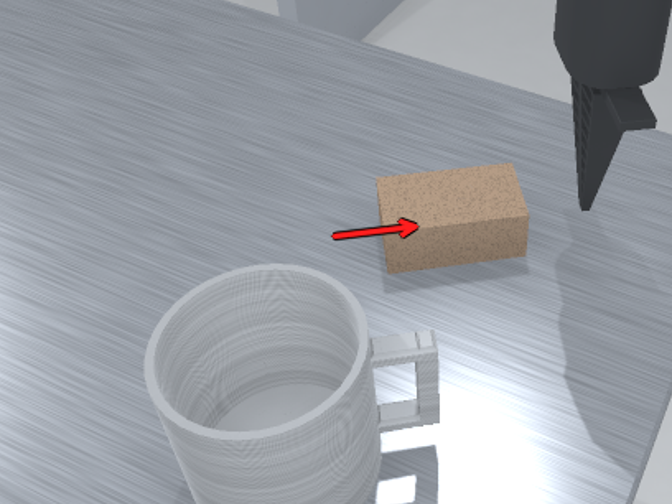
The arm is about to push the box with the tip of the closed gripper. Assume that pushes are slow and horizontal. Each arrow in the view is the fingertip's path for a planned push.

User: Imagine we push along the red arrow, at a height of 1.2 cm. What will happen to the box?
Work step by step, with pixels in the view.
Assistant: The push goes from (334, 236) to (414, 226).
In the view, it goes mostly right.
The center of mass is at (451, 217). Projected to the push's height, it's at (451, 222).
The push's line passes through the center of mass.
Pushing right, through the center of mass, slides it with almost no turn.
Answer: It slides along with almost no turn.
